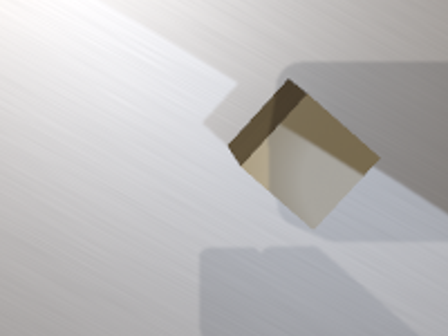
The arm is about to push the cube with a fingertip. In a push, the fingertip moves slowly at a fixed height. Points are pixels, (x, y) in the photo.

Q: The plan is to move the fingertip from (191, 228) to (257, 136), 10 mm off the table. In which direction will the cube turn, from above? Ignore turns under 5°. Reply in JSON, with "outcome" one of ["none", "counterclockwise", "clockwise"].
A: {"outcome": "clockwise"}
